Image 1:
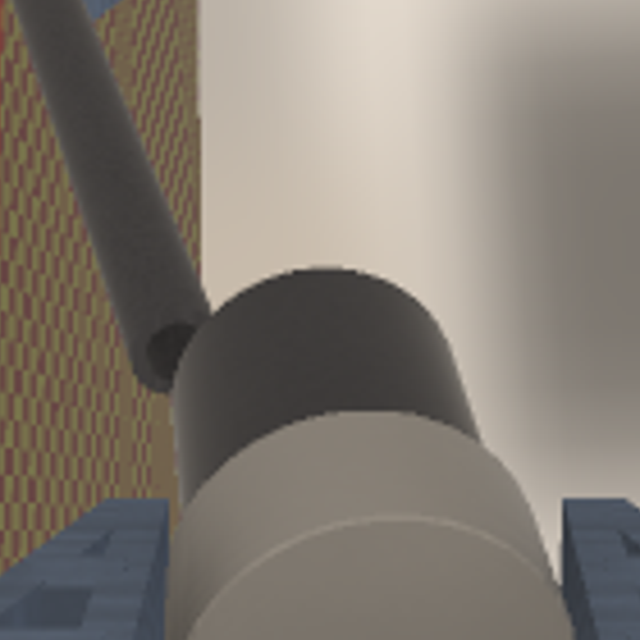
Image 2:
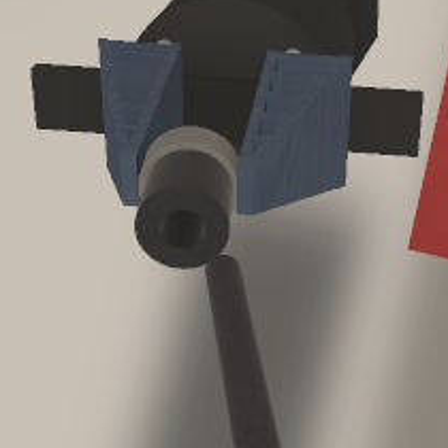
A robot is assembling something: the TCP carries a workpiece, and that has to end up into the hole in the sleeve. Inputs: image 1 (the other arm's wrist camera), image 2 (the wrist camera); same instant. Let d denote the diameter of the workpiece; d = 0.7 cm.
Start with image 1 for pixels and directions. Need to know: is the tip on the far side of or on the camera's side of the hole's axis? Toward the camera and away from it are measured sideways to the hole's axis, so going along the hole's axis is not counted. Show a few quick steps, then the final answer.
Image 1: tip at (177, 351), hole at (314, 393)
Image 2: tip at (222, 270), hole at (182, 229)
Let g be the gap along the axis, d the offset away from image 1's camera, and s the offset to the right in image 1
s ≈ -9.0 mm
In image 1 it looks 5.0 mm out along the axis: 0.54 g - 0.84 d - 0.05 s = 5.0
In image 2 it looks 6.5 mm out along the axis: 0.47 g + 0.88 d + 0.06 s = 6.5
Solving: g = 11.4 mm, d = 1.9 mm
Answer: Far side
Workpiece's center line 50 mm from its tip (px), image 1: (75, 78)
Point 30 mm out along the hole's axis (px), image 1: (271, 189)
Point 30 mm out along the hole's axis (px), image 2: (168, 307)
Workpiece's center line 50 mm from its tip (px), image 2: (254, 432)
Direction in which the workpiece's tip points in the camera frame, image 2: [-0.21, -0.46, 0.86]
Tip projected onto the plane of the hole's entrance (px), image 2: (225, 242)
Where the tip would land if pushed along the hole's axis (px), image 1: (186, 442)

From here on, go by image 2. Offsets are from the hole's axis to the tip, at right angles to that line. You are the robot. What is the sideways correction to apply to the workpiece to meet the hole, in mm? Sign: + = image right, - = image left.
-9.0 mm
